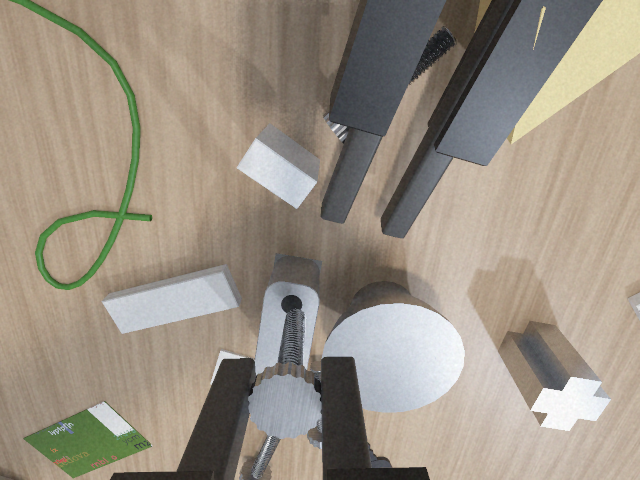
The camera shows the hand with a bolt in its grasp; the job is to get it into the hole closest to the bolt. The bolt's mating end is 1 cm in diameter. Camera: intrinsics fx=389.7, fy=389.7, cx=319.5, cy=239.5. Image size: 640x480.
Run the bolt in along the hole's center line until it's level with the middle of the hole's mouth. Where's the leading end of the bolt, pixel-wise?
(296,310)
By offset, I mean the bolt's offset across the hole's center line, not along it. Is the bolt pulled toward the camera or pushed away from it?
pushed
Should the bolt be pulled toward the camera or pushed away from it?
pulled
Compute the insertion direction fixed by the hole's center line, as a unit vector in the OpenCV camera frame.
[0.00, -0.25, 0.97]
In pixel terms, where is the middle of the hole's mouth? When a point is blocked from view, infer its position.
(291,304)
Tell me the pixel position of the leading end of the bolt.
(295,317)
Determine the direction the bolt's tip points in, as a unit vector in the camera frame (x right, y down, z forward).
[-0.01, -0.26, 0.97]
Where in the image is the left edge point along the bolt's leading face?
(285,316)
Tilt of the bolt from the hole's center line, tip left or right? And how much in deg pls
0°
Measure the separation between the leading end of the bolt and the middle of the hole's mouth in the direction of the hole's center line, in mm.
8 mm
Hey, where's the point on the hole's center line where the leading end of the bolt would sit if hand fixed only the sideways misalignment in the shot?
(290,311)
